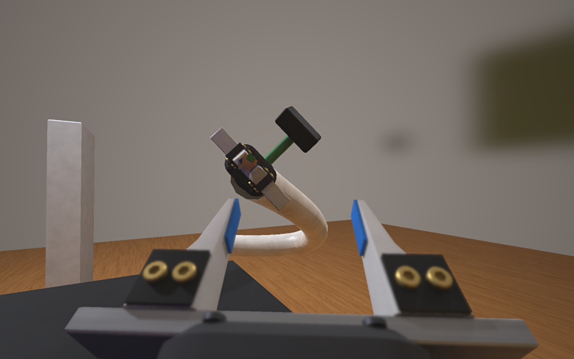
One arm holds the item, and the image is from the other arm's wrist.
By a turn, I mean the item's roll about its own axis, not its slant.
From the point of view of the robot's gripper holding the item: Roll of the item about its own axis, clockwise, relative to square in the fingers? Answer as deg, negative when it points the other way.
15.7
